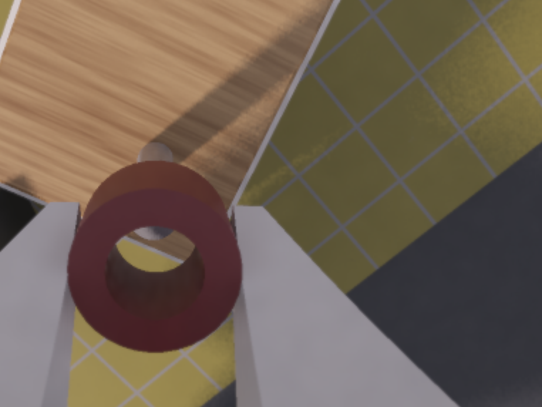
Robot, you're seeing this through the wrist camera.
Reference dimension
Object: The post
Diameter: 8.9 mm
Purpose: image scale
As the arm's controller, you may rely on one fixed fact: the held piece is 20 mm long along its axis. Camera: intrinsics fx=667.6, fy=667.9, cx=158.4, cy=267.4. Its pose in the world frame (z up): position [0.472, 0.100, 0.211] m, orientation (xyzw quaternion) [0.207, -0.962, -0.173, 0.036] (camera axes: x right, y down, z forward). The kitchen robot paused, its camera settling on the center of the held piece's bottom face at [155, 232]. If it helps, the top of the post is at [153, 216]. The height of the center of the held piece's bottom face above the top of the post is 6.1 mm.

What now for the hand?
It's lined up and straight, so push it straight on.

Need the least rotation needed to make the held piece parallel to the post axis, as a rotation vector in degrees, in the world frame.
[0, 0, 0]

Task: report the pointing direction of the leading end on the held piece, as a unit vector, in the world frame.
[0.00, 0.00, -1.00]

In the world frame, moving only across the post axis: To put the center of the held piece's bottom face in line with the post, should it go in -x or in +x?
+x

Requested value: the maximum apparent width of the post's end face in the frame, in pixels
50 px

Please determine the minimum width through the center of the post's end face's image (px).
48 px

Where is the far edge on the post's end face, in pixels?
[152, 240]

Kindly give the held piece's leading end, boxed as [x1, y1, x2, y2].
[82, 160, 229, 300]

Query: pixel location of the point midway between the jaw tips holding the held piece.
[156, 217]

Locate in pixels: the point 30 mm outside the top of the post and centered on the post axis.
[151, 277]

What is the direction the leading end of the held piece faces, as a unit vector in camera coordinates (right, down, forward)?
[0.00, -0.35, 0.94]

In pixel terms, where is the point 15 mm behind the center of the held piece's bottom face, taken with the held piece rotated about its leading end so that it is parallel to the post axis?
[155, 263]

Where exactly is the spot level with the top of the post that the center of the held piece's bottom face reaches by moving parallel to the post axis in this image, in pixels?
[156, 222]
